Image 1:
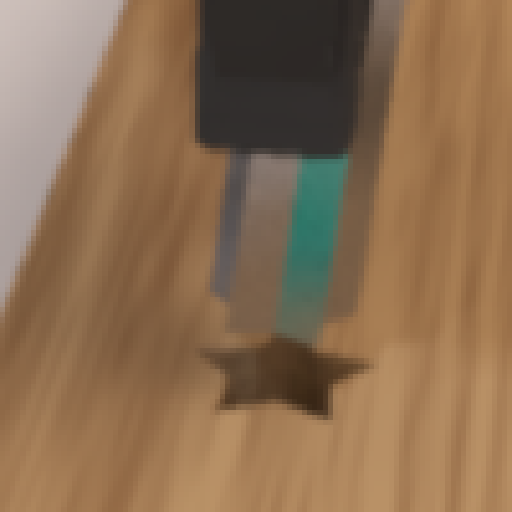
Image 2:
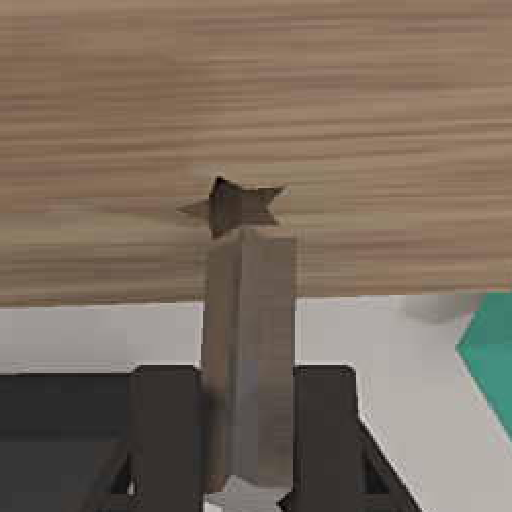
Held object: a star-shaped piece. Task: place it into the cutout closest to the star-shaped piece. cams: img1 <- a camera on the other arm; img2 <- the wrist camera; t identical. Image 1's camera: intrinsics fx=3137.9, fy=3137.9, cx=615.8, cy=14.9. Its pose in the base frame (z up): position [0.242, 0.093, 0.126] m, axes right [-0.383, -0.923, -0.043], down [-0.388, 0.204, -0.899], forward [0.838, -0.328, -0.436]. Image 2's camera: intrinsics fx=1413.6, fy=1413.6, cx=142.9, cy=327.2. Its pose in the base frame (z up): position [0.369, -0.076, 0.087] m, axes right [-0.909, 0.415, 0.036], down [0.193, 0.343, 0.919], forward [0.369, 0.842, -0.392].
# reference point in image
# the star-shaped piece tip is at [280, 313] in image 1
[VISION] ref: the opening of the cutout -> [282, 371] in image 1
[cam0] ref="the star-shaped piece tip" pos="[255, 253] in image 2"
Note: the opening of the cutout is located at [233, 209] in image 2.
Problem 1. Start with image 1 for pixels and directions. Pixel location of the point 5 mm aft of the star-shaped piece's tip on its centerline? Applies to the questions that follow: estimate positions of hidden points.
[290, 242]
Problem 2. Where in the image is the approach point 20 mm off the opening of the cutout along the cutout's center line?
[289, 100]
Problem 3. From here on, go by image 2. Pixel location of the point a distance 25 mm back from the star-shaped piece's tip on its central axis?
[247, 460]
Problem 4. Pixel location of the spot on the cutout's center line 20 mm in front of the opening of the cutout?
[247, 375]
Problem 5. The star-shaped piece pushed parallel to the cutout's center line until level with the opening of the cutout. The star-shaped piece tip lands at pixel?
[251, 208]
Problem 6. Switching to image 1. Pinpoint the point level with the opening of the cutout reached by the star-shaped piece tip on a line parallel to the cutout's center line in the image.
[278, 386]
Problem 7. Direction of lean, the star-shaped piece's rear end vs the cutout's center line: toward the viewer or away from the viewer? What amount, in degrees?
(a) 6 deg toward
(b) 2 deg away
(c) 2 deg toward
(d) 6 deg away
d
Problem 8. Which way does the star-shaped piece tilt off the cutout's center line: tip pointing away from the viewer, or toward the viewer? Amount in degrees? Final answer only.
toward, 6 deg
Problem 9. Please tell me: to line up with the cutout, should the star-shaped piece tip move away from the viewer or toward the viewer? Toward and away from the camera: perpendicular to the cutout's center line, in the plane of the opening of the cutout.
away
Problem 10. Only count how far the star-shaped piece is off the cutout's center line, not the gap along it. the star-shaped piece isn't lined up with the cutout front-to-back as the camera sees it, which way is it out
forward, toward the camera
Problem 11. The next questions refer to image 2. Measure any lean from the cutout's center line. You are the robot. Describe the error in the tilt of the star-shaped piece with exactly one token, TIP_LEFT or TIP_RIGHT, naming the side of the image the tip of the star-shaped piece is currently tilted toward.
TIP_RIGHT
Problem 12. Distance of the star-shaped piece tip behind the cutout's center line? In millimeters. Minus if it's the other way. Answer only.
0
